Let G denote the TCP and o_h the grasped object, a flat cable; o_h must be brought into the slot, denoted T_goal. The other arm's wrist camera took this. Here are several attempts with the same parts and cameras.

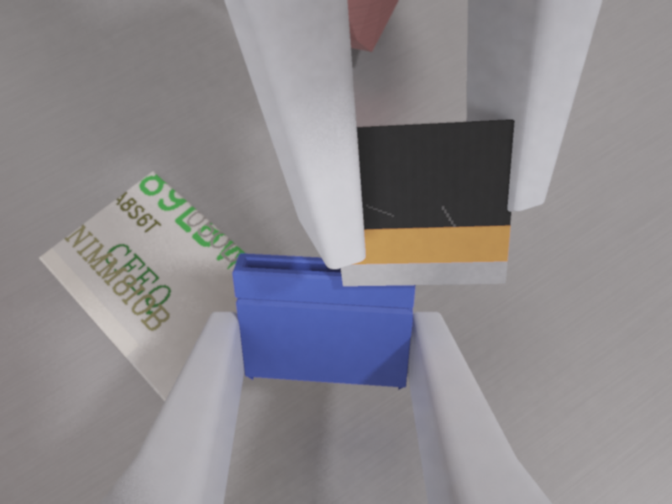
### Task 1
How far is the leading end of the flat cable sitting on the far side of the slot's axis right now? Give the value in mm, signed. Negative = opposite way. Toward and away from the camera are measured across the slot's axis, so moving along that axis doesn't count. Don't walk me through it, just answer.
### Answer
-5
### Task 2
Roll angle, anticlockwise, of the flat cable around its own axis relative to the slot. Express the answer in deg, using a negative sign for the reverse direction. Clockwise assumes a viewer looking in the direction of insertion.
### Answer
0.2
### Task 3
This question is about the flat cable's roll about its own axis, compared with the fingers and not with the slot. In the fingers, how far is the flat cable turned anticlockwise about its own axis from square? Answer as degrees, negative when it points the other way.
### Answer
-25.6
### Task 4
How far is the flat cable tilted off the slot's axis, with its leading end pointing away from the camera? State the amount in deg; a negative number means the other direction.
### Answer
2.4
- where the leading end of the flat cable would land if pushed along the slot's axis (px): [422, 289]

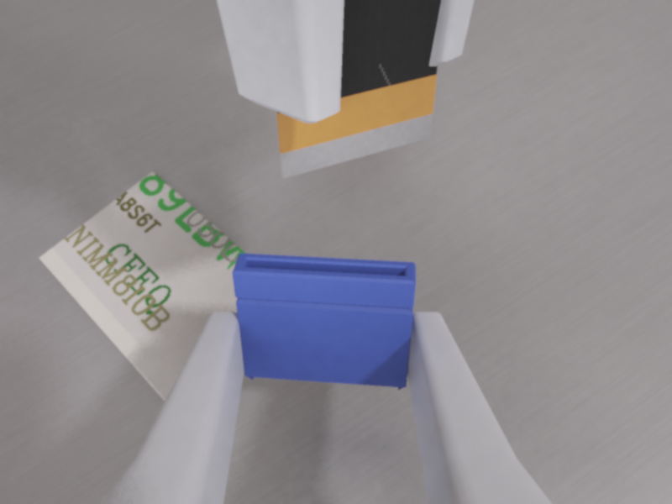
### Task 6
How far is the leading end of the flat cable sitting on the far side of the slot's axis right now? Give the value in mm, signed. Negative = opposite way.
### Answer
4
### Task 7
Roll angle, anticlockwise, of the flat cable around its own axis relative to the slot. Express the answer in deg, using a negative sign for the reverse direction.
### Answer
30.2
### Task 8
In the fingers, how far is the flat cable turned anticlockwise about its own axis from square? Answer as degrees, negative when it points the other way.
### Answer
-22.6
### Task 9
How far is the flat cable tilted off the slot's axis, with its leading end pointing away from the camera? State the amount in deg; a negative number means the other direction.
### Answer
6.9
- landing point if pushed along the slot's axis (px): [356, 252]

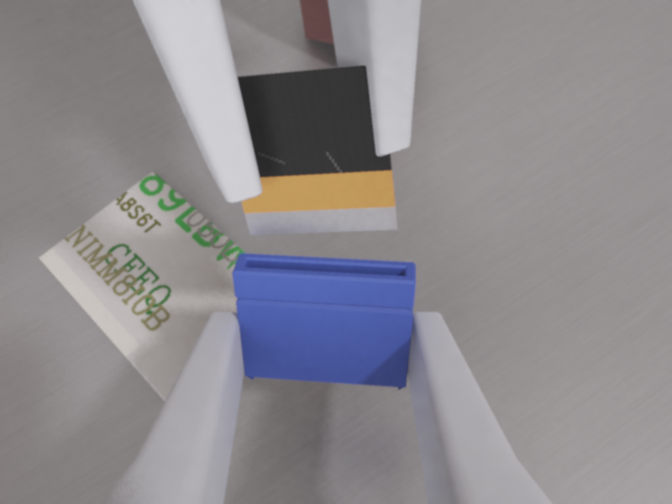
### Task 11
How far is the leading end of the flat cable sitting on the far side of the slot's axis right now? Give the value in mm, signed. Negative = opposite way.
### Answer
4
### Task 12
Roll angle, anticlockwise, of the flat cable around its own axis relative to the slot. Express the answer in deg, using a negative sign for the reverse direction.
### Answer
-2.6
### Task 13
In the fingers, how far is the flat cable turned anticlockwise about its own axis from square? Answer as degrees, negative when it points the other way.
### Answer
-29.9
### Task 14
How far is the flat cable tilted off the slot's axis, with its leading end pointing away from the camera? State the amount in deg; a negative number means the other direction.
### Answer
-0.8
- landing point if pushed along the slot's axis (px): [322, 251]

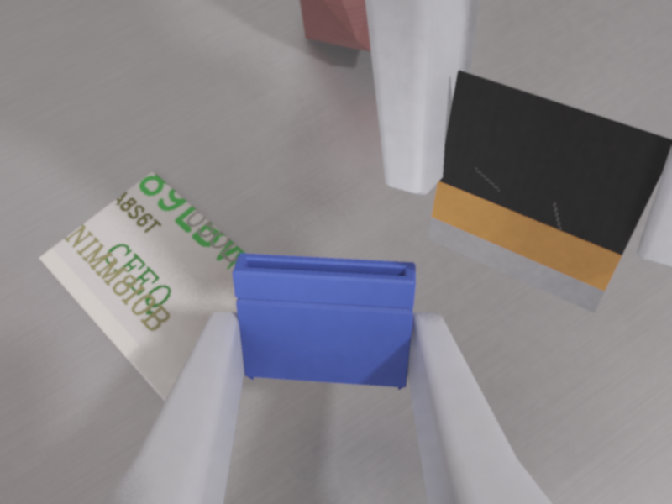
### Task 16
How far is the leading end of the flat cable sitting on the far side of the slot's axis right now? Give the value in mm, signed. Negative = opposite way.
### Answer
-8
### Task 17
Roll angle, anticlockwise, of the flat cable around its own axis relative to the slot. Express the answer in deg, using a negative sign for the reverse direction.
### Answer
-28.0
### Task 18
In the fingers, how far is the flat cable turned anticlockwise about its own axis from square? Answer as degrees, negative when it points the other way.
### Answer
-2.8
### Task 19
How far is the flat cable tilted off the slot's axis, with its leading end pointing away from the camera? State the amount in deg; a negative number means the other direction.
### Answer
8.7
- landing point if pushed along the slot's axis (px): [498, 317]

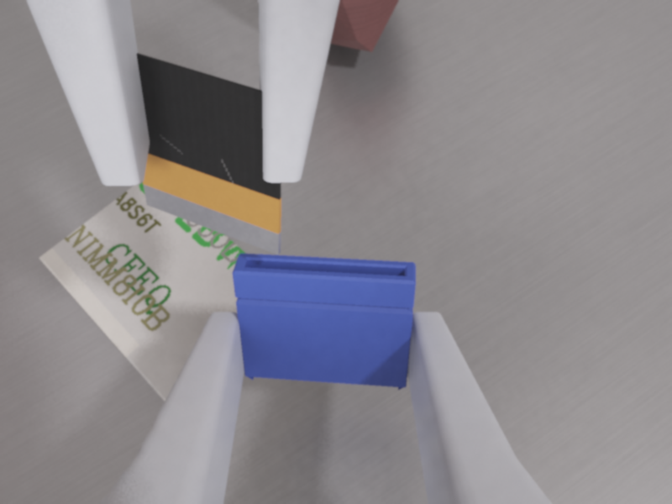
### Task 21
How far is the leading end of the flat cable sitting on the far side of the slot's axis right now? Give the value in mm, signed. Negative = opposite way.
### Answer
4
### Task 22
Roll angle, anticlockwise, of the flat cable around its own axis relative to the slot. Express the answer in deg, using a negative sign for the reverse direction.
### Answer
-19.5
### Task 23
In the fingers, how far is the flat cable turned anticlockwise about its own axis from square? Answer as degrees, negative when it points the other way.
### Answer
-31.9
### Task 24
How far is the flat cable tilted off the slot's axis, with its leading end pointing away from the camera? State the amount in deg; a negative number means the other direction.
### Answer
7.2
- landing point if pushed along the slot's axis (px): [216, 259]
